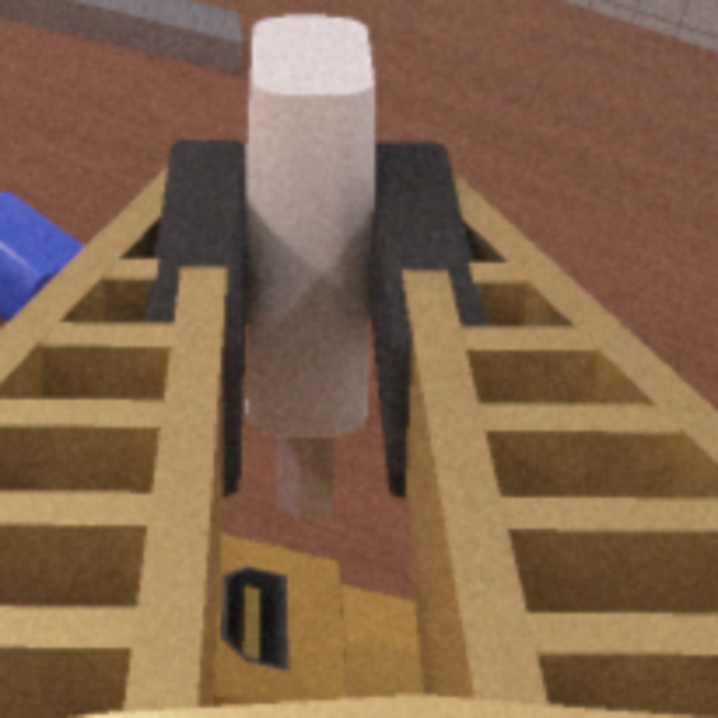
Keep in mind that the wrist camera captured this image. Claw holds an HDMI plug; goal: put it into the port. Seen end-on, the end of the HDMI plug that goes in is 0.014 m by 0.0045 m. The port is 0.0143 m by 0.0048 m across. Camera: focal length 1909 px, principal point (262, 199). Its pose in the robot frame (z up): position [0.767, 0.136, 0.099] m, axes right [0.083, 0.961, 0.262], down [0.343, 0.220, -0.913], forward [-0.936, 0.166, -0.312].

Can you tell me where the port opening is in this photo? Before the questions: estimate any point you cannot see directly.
(254, 613)
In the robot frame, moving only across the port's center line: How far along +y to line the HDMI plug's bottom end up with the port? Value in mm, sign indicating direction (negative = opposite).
-0.8
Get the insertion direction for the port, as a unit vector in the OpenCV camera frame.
[-0.26, 0.91, 0.31]
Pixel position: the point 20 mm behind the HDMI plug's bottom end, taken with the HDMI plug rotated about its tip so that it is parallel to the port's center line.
(370, 260)
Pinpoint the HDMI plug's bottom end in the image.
(303, 476)
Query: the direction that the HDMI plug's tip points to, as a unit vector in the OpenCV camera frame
[-0.01, 0.92, 0.39]
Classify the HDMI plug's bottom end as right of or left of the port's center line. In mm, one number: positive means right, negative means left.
0.5
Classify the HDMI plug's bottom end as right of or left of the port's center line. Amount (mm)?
0.5 mm right
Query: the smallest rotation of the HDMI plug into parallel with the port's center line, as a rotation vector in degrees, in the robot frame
[-15, -3, 0]
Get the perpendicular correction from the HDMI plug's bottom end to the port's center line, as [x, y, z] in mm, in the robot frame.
[1.2, -0.8, 0.0]
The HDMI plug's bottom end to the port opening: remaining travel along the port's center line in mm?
13.0 mm
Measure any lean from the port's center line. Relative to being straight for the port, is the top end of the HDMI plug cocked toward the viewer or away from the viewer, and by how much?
Toward the viewer, 6°
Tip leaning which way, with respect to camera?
Away from the camera.
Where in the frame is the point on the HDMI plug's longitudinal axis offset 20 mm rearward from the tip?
(307, 258)
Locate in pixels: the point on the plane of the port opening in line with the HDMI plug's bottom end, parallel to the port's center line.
(262, 608)
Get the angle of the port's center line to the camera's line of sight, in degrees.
60
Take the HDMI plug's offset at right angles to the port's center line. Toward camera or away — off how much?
1.4 mm away from the camera.
